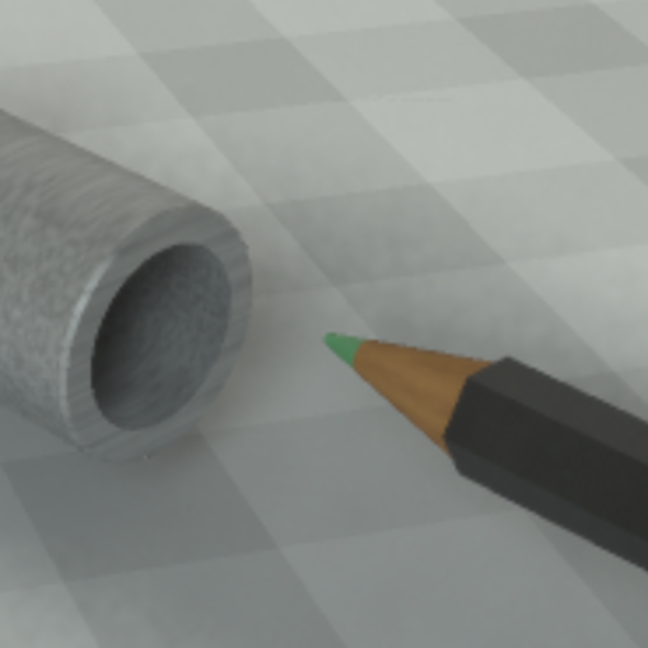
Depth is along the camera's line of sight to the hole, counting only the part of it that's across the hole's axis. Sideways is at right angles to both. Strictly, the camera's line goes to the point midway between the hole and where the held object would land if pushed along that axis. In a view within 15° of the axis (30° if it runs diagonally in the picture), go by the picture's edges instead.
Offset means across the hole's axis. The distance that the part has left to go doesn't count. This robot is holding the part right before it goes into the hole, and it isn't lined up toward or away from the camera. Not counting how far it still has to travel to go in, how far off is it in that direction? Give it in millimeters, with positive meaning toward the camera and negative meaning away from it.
-7.8 mm
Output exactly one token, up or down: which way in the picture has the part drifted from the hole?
up
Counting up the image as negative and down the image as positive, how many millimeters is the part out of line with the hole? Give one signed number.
-5.7 mm
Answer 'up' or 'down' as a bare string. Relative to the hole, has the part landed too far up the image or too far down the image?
up
